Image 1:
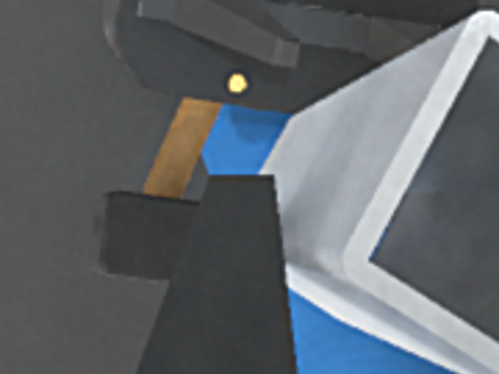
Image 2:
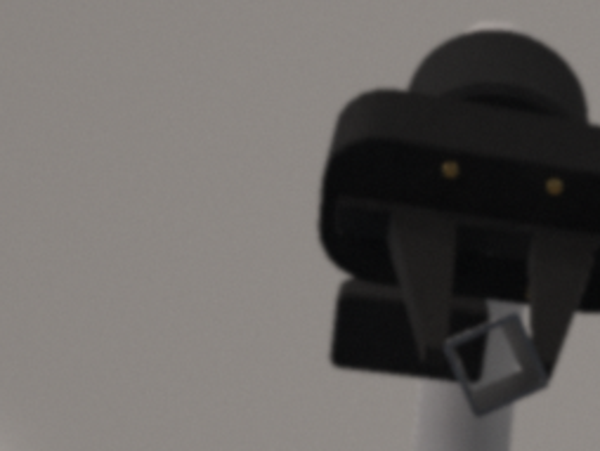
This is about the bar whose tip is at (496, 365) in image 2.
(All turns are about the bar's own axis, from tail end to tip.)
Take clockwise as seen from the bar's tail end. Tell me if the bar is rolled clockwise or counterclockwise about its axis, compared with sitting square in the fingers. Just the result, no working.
Clockwise
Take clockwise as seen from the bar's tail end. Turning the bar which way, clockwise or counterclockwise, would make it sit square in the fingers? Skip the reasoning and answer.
Counterclockwise
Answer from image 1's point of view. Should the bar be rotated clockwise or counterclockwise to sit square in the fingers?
Counterclockwise
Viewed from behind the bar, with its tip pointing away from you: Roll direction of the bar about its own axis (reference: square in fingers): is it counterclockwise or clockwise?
Clockwise
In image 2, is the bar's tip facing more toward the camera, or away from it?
Toward
